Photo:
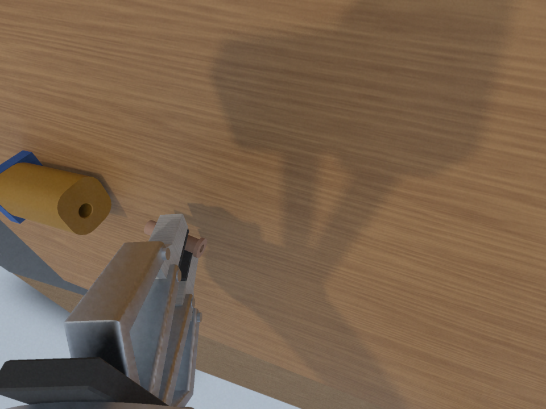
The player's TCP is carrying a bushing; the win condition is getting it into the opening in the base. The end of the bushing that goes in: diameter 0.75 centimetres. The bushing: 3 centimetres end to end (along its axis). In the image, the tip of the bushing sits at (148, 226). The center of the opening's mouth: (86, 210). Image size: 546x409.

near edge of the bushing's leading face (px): (145, 225)
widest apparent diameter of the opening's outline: 15 px
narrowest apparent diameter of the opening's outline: 12 px
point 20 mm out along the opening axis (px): (114, 218)
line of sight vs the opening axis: 42°
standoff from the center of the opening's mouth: 42.1 mm
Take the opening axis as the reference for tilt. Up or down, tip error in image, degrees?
Up 7°
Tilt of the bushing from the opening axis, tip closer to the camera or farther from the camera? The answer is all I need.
closer
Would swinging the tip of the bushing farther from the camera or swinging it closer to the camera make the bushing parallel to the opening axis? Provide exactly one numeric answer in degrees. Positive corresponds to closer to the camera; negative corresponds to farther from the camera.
-8
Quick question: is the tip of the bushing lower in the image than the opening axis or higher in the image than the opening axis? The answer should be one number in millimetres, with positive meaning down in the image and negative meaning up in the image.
-0.1
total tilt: 11°
